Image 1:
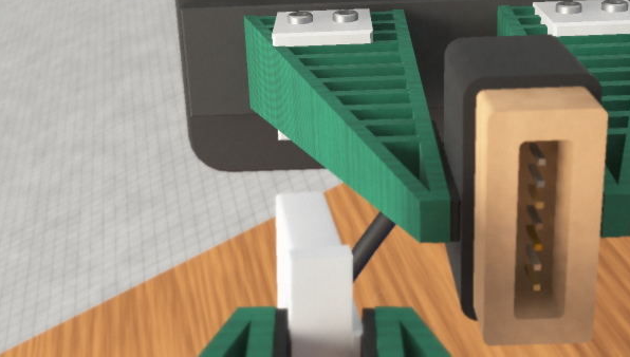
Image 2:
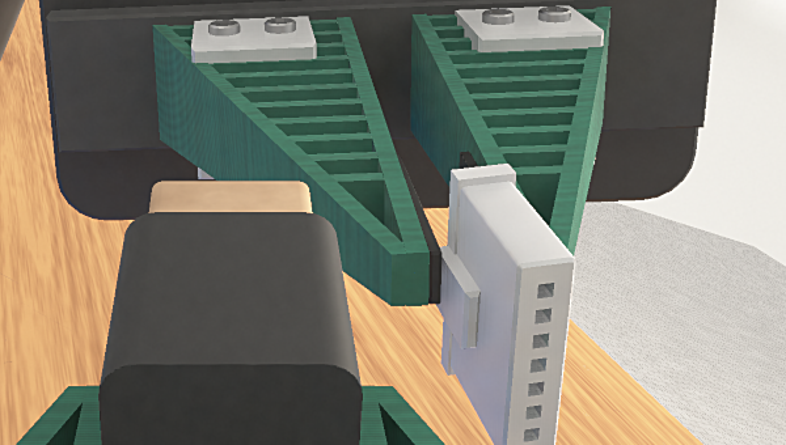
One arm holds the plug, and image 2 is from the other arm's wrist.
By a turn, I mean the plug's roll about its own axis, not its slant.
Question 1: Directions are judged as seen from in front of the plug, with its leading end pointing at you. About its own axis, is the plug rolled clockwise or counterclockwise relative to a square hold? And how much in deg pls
0°
